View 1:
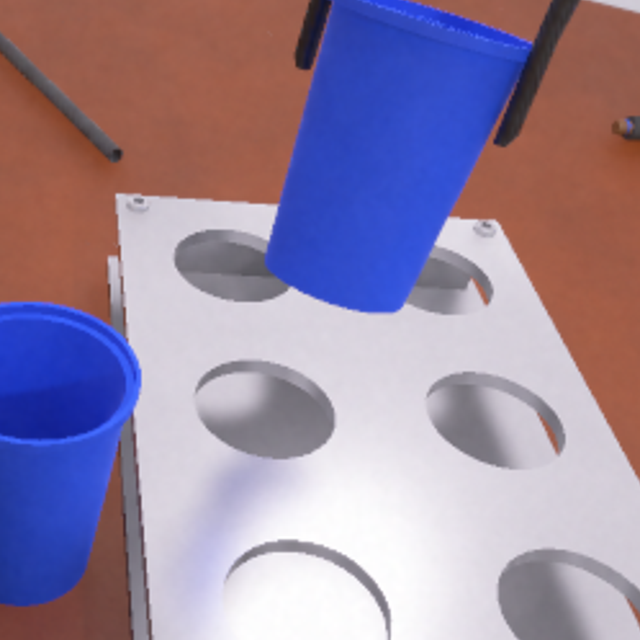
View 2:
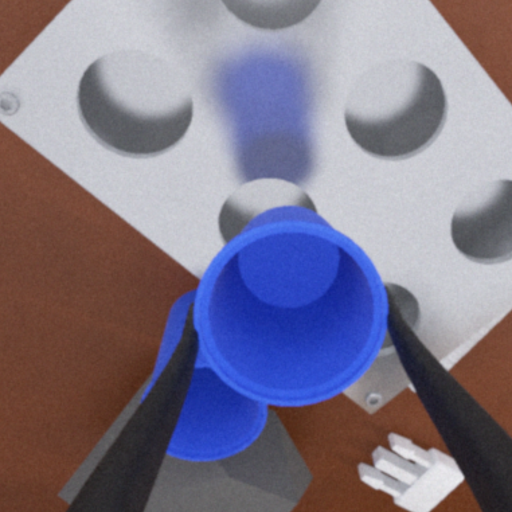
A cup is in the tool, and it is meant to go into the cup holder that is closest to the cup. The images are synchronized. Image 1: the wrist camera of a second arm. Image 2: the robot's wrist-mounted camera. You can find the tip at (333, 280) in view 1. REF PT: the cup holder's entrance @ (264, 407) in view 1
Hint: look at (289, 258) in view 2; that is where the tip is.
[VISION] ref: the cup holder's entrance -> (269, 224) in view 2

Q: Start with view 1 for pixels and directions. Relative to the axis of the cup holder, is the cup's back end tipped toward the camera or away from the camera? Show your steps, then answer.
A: If it were straight, the cup would be seen about 56° from end-on
It's seen about 73° from end-on
Its back end leans 73 - 56 = 17° away from the camera, so its tip points toward the camera
So: away
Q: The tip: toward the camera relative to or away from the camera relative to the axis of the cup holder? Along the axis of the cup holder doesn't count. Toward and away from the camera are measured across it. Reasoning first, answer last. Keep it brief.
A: View 1: tip at (333, 280), cup holder at (264, 407)
View 2: tip at (289, 258), cup holder at (269, 224)
Let g be the gap along the axis, d the offset away from view 1's camera, and s the offset to the right in view 1
s ≈ 6.1 mm
In view 1 it looks 27.1 mm out along the axis: 0.75 g + 0.66 d - 0.01 s = 27.1
In view 2 it looks 9.3 mm out along the axis: 0.45 g - 0.84 d - 0.3 s = 9.3
Solving: g = 32.5 mm, d = 4.2 mm
So: away
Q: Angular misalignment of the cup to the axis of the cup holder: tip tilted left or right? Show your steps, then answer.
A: Tip at (333, 280)
50 mm back along its center line: (433, 17)
If it were straight, that would be at (410, 30)
The difference has a component of 20.8 px right
At about 6.07 px/mm, that's 20.8 / 6.07 = 3.4 mm
Its back end leans asin(3.4 / 50) = 4° that way, so its tip points left
So: left
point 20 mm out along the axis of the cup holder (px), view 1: (285, 334)
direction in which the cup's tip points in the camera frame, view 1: [-0.26, 0.85, 0.46]
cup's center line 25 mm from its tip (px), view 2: (290, 283)
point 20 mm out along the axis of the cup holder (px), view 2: (272, 256)
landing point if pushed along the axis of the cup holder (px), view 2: (281, 206)
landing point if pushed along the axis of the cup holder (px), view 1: (296, 403)
